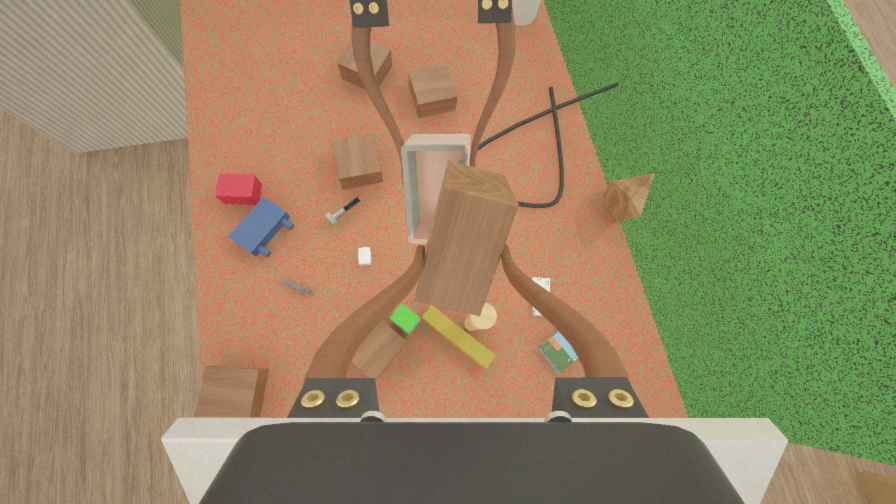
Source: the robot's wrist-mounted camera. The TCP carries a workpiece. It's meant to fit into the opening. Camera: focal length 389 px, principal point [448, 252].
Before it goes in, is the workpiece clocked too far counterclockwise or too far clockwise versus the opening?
clockwise

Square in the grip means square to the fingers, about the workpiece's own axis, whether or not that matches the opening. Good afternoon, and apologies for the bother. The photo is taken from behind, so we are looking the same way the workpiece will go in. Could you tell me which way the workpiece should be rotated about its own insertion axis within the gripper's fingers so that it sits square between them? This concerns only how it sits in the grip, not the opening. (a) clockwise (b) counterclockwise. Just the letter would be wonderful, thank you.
b

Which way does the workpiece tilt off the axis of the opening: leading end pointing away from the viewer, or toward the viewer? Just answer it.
away

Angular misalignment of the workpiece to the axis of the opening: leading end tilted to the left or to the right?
left

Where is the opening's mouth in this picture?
[436, 197]

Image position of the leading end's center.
[462, 215]

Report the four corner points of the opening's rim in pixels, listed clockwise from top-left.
[406, 151], [462, 151], [462, 239], [413, 239]

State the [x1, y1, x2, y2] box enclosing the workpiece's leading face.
[425, 161, 503, 264]

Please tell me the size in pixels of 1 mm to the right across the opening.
1.6

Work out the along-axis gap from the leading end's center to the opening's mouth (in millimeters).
21.2 mm

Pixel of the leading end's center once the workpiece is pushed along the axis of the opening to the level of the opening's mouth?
[464, 202]
